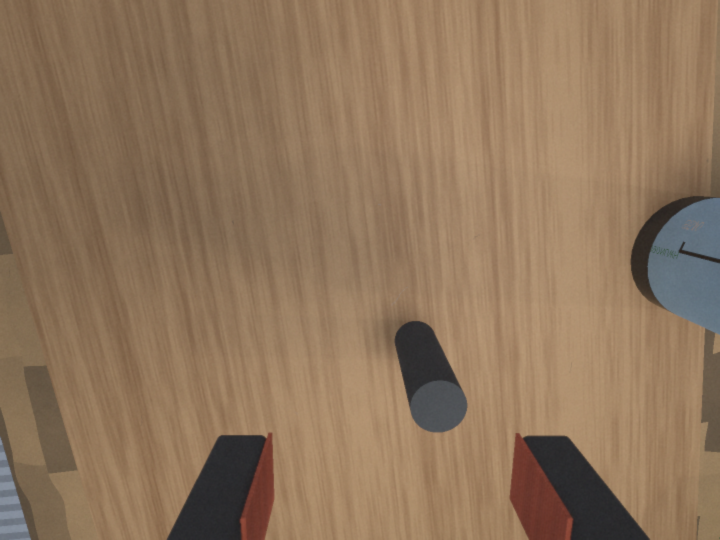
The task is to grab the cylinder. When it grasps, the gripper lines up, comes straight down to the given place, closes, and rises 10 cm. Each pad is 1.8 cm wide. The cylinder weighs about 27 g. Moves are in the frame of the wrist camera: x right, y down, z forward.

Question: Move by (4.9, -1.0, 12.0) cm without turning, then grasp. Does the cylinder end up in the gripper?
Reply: No.

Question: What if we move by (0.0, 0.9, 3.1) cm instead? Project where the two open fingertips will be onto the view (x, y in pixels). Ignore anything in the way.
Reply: (292, 452) and (478, 452)

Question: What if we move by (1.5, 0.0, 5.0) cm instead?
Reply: (345, 404) and (509, 405)
